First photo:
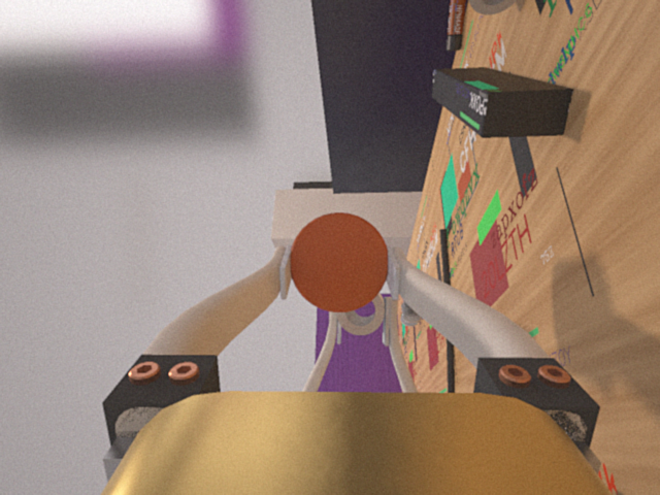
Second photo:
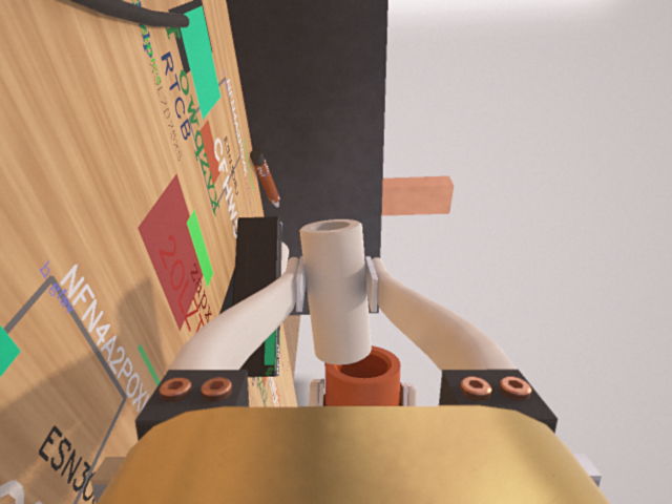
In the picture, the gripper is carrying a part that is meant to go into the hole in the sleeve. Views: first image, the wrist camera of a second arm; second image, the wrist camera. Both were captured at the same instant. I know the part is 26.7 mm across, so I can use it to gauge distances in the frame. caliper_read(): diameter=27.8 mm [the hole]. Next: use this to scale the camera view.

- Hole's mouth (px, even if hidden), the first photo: (339, 263)
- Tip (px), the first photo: (360, 310)
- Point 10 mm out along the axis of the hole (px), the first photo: (340, 263)
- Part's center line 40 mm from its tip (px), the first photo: (363, 306)
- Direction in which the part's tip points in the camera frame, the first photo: [-0.13, -0.09, -0.99]
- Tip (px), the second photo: (342, 349)
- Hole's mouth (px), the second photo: (362, 362)
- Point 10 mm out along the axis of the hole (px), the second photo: (362, 345)
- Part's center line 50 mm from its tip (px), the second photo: (332, 246)
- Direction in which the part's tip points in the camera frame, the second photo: [0.09, 0.96, 0.28]
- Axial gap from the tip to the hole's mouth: 21.5 mm
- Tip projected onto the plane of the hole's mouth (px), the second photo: (342, 389)
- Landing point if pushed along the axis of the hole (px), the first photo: (361, 315)
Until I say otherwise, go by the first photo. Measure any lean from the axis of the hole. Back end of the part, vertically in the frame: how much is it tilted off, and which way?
2°, down
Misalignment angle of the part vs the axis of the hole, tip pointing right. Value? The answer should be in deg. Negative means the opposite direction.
-5
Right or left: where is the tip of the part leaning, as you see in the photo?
left
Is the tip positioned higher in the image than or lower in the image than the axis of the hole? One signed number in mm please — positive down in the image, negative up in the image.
26.0
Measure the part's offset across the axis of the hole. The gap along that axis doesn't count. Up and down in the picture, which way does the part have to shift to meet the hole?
Up
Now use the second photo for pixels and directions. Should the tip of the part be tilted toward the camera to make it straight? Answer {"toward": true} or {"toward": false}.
{"toward": true}
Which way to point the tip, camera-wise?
Toward the camera.
